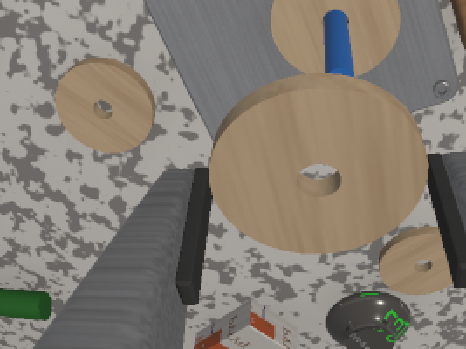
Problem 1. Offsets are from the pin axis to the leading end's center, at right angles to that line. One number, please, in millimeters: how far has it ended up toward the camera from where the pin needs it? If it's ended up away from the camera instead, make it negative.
+3.6 mm
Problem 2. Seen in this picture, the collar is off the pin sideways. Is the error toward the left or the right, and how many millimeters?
Toward the left, 4.6 mm
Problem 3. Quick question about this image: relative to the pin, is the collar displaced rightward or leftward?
It's displaced leftward.
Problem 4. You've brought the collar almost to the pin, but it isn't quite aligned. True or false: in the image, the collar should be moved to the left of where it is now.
False
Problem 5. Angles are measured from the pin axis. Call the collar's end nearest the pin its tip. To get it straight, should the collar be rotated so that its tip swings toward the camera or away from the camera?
Away from the camera
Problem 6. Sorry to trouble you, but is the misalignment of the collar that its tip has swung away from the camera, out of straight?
No
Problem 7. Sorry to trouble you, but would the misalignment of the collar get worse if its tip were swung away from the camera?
No
